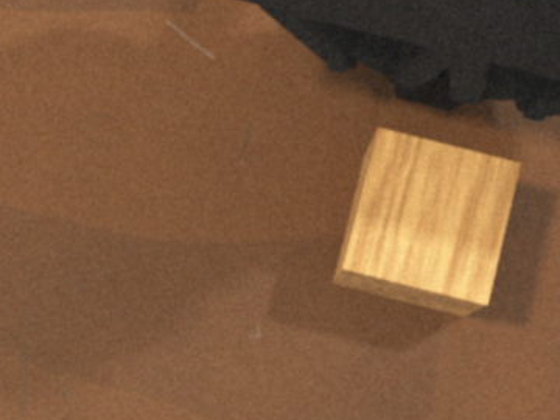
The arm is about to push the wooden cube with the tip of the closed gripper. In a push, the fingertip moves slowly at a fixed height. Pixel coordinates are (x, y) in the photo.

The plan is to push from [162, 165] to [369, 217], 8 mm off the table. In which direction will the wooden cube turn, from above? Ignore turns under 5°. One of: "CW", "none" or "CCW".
none
